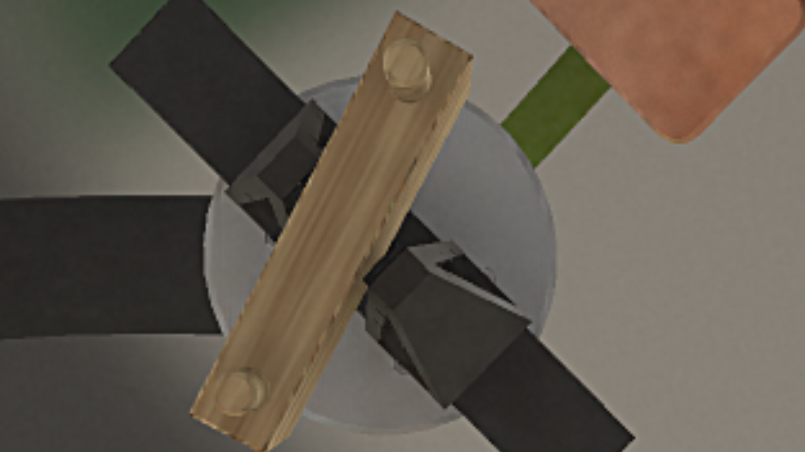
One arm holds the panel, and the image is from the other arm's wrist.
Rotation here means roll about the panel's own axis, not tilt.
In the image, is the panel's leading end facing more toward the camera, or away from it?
Toward
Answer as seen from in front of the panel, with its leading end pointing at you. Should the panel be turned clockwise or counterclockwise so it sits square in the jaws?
Clockwise
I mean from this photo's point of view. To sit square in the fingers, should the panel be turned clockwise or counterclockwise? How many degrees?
Clockwise, 16°
